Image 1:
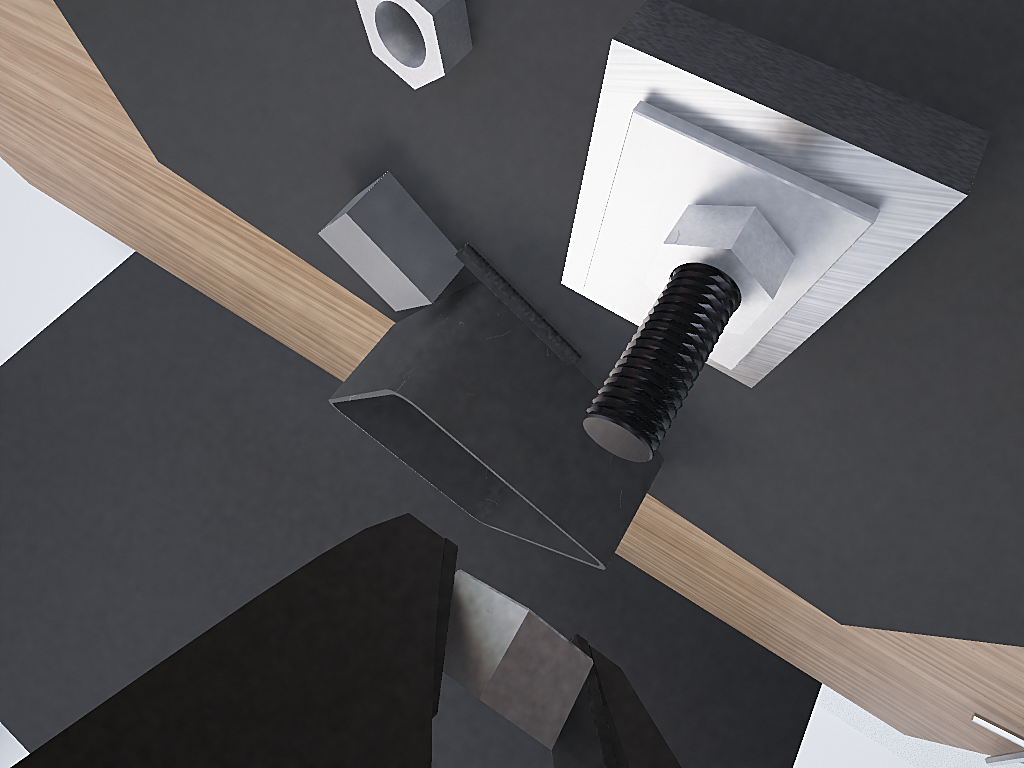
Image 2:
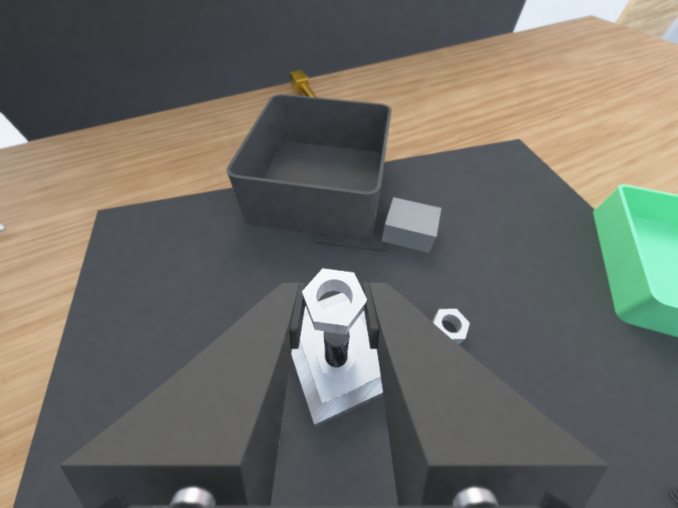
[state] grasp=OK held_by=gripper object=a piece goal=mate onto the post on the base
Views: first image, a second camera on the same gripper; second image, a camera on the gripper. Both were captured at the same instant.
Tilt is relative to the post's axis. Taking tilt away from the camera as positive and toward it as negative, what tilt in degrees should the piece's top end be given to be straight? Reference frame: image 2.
+5°

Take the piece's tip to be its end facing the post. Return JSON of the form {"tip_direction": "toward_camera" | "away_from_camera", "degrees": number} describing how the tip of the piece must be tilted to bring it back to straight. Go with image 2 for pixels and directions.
{"tip_direction": "toward_camera", "degrees": 5}

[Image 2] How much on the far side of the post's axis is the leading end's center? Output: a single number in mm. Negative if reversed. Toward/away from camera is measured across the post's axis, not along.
0

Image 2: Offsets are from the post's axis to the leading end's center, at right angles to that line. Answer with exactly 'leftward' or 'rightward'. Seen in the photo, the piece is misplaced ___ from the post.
leftward
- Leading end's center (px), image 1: (520, 616)
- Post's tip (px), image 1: (615, 440)
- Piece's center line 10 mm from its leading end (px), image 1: (477, 692)
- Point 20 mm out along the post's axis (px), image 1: (544, 559)
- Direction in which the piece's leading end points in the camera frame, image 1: [0.53, -0.73, 0.43]
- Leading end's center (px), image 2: (333, 306)
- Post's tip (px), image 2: (336, 333)
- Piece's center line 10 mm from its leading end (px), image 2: (334, 296)
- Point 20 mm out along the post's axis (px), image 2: (336, 315)
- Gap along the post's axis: 28 mm
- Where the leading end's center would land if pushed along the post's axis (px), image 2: (334, 333)
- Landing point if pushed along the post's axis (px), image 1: (621, 445)
